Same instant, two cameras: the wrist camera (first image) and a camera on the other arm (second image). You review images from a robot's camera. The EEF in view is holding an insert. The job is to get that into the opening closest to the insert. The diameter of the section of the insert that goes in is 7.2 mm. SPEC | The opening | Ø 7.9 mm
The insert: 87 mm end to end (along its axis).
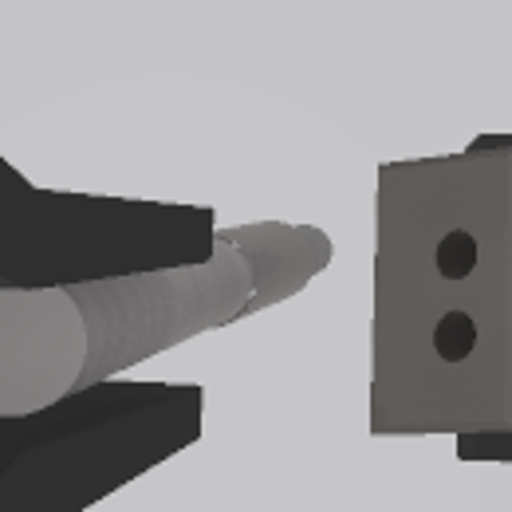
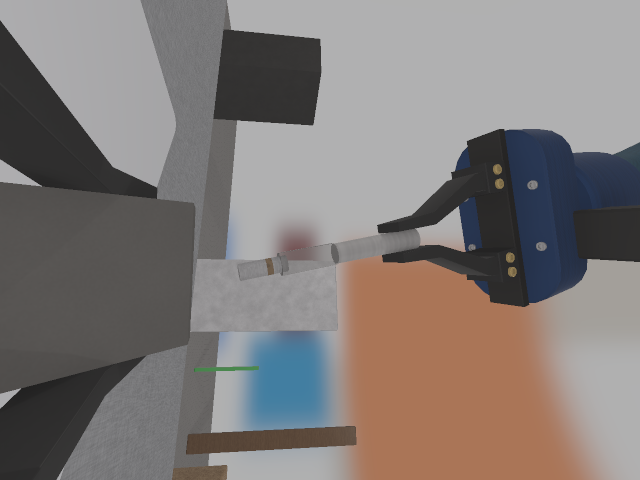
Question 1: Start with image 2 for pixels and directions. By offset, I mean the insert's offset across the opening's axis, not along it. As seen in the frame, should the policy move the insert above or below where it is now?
Below
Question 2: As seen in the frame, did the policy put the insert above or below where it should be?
Above
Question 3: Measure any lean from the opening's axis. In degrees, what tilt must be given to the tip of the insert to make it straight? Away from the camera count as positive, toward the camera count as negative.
-33.4°
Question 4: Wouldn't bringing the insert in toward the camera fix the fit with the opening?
Yes
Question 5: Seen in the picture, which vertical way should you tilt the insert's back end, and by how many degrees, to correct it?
Down, 6.0°
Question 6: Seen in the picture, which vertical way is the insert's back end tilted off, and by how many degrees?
Up, 6.0°
